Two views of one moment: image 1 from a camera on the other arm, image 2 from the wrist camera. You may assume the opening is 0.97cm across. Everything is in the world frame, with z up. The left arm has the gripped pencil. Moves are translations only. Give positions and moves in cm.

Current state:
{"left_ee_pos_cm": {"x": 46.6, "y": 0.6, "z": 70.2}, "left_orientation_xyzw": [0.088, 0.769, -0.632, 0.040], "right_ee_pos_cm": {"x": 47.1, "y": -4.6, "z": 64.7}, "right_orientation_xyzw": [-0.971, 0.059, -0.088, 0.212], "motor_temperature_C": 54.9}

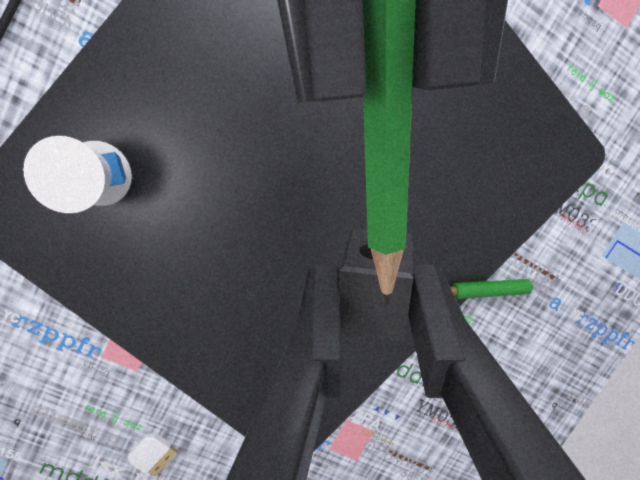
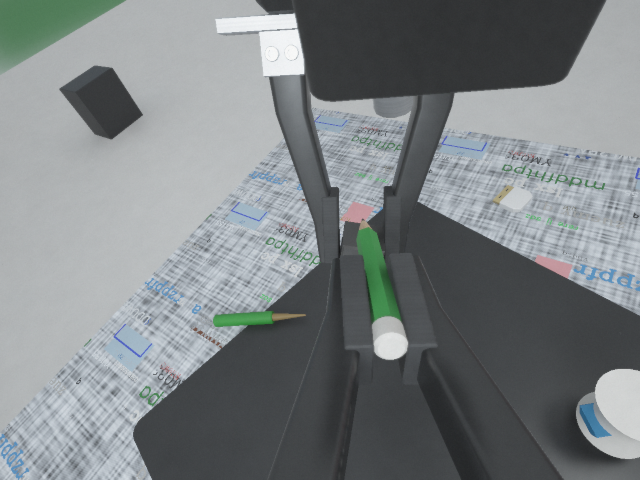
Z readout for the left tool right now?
70.2
